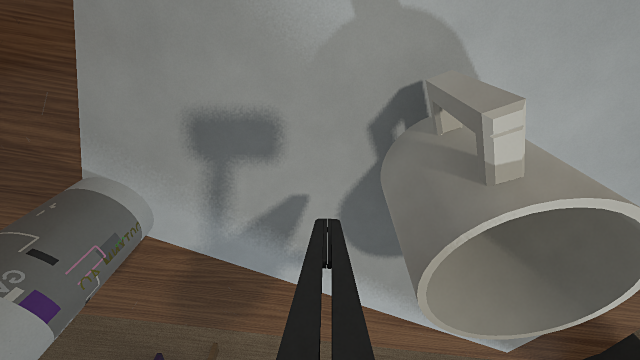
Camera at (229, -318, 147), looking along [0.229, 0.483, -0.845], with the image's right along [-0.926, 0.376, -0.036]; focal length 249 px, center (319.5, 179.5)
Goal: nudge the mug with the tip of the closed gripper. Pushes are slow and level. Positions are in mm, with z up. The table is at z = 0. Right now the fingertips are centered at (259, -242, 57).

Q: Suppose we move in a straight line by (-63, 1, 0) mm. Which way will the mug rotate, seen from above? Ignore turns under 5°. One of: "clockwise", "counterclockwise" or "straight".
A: clockwise

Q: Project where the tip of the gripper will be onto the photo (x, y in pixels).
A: (464, 185)

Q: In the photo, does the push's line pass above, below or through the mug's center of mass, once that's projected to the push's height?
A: Above it
